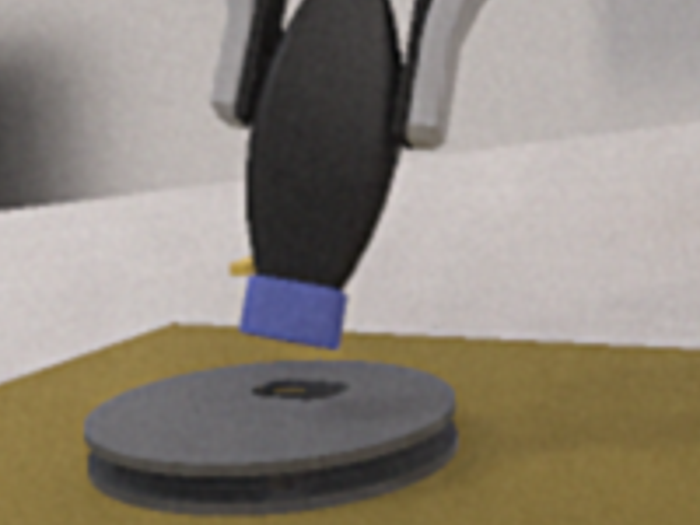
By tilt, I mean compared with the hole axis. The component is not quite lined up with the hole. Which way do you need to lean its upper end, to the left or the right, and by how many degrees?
To the left, 15°
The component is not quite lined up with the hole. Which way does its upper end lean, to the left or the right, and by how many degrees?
To the right, 15°
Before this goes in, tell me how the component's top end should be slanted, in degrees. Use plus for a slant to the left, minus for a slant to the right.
+15°
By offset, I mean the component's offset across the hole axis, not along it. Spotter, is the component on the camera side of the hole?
Yes
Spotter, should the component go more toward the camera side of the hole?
No
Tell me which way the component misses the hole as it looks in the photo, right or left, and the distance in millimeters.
Left, 1.3 millimeters
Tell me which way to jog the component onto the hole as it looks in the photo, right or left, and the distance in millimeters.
Right, 1.3 millimeters
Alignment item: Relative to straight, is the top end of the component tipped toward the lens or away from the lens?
The top end is tipped 15° away from the lens.
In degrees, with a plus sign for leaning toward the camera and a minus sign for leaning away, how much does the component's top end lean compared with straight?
-15°
